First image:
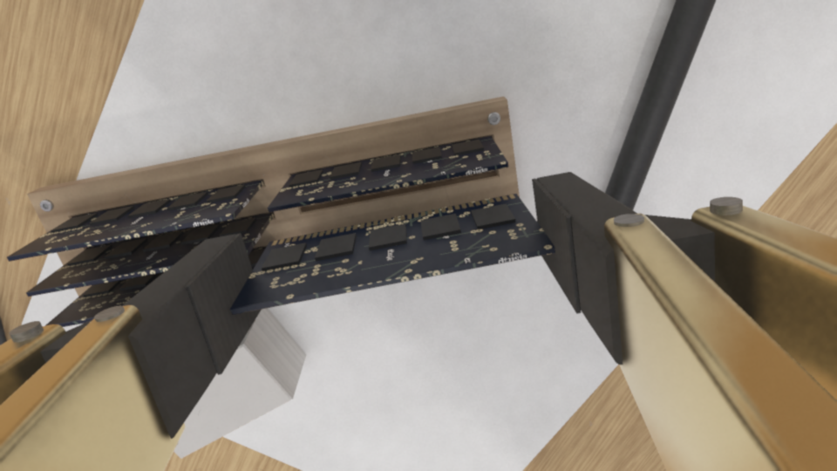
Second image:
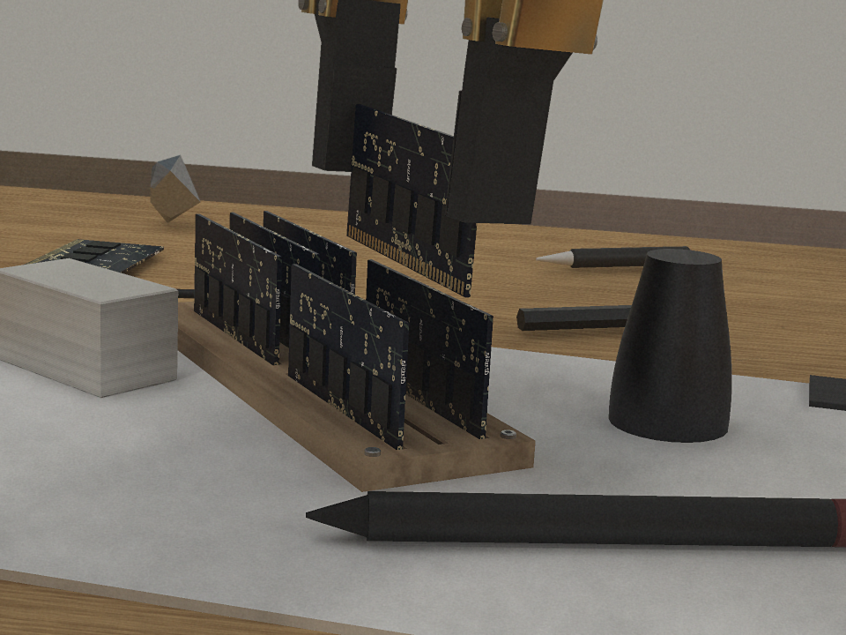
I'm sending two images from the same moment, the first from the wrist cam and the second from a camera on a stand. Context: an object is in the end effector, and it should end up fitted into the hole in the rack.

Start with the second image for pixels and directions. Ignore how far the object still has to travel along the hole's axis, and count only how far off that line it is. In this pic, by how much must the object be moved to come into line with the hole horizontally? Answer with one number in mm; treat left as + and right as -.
+4.6 mm

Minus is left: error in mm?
4.6 mm
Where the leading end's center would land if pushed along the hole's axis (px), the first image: [396, 179]
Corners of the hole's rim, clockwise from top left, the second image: [326, 371], [332, 370], [444, 441], [437, 442]

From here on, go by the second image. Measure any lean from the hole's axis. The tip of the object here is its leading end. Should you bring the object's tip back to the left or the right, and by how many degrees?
The right, 1.8°

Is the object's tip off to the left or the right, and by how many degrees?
The left, 1.8°
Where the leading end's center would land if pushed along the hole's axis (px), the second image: [397, 402]
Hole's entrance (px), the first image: [397, 192]
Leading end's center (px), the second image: [403, 264]
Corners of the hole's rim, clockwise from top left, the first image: [302, 207], [494, 171], [495, 176], [303, 212]
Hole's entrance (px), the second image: [381, 403]
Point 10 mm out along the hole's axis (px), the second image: [382, 371]
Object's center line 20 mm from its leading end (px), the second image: [409, 196]
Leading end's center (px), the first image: [392, 219]
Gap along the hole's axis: 41.5 mm

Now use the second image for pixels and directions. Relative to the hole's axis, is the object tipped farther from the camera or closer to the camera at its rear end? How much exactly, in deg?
1.0° closer

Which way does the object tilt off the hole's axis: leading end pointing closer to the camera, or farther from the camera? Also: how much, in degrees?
1.0° farther

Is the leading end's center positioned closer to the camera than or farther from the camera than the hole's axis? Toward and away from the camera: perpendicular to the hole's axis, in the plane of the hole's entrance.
Farther

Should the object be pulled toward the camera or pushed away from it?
pulled

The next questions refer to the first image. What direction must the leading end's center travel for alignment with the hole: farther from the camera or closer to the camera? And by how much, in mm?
4.9 mm farther

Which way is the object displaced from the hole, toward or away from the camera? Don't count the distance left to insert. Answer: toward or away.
toward
